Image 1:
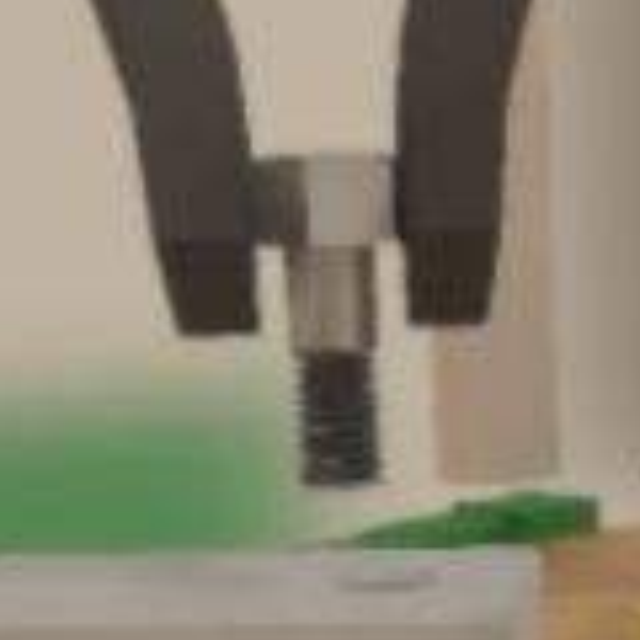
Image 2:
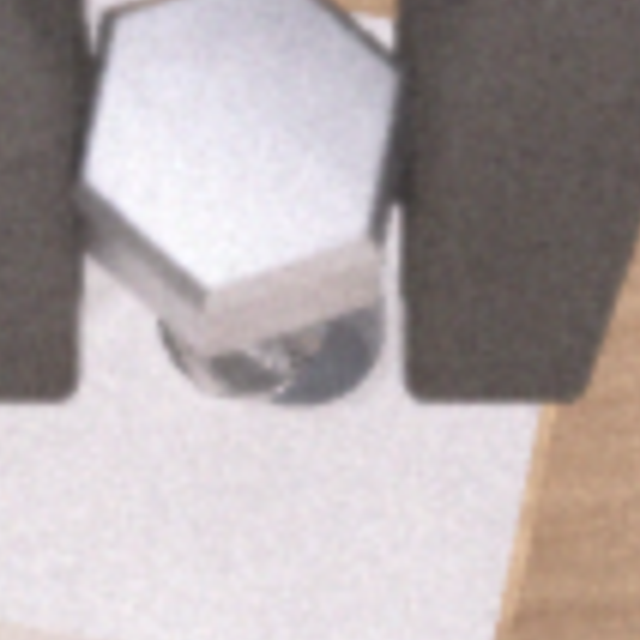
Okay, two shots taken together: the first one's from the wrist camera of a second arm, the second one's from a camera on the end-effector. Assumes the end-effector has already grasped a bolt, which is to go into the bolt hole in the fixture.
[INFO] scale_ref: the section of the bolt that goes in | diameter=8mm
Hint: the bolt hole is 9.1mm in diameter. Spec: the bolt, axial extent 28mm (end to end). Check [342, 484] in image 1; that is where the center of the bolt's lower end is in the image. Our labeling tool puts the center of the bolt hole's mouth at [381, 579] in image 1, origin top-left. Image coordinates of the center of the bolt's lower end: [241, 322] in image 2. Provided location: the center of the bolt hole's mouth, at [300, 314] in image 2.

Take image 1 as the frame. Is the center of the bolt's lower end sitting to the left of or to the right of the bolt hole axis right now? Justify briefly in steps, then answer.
Bottom at [342, 484], bolt hole at [381, 579]
Gap along the axis ≈ 9.2 mm
Pushed straight in, it lands at [348, 587]
Its miss has a component of 33.2 px to the left
Scale that way ≈ 11.18 px/mm
Offset = 33.2 / 11.18 = 3.0 mm
Answer: left
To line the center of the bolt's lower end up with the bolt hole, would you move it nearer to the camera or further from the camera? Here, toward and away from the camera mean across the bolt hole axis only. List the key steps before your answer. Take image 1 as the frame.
Image 1: bottom at [342, 484], bolt hole at [381, 579]
Image 2: bottom at [241, 322], bolt hole at [300, 314]
Let g be the gap along the axis, d the offset away from image 1's camera, and s the offset to the right in image 1
s ≈ -3.0 mm
In image 1 it looks 8.5 mm out along the axis: 0.98 g + 0.19 d = 8.5
In image 2 it looks -0.5 mm out along the axis: 0.27 g + 0.96 d + 0.06 s = -0.5
Solving: g = 9.2 mm, d = -2.9 mm
Answer: further
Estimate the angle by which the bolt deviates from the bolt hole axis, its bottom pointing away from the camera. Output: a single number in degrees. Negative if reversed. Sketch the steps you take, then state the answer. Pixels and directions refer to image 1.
If it were straight, the bolt would be seen about 82° from end-on
It's seen about 82° from end-on
Its top leans 82 - 82 = 0°
Answer: 0
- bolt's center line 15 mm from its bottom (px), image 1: [332, 309]
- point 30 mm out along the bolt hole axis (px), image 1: [363, 237]
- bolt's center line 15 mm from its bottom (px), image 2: [241, 226]
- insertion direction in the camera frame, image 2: [0.00, 0.03, 1.00]
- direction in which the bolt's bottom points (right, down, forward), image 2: [0.00, 0.03, 1.00]
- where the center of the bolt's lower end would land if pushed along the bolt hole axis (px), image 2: [241, 370]
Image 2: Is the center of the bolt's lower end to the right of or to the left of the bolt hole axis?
left
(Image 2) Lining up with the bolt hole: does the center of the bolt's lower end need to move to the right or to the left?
right
